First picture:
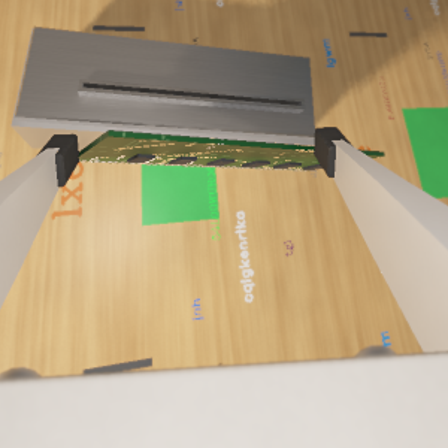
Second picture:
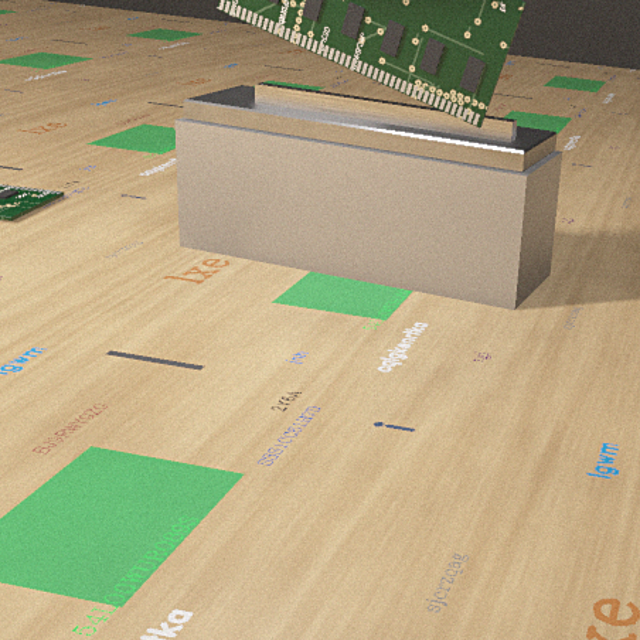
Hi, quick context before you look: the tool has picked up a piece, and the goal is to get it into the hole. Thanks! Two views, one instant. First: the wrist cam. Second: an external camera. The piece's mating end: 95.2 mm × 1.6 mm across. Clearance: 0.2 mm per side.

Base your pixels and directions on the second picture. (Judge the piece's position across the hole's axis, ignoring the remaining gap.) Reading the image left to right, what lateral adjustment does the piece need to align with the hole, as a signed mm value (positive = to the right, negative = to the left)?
+11.9 mm
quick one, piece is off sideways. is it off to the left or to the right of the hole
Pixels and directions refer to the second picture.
to the left
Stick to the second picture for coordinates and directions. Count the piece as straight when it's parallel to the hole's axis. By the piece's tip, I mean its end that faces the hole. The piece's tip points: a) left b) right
a
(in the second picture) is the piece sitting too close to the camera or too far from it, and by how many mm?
too close to the camera, 29.6 mm
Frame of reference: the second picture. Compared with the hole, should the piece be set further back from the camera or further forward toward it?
Further back
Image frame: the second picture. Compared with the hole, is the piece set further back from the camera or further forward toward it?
Further forward
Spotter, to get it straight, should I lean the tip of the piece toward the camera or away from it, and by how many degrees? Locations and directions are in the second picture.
Toward the camera, 6.7°
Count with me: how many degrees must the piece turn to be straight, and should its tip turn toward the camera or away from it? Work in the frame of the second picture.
6.7 degrees, toward the camera.
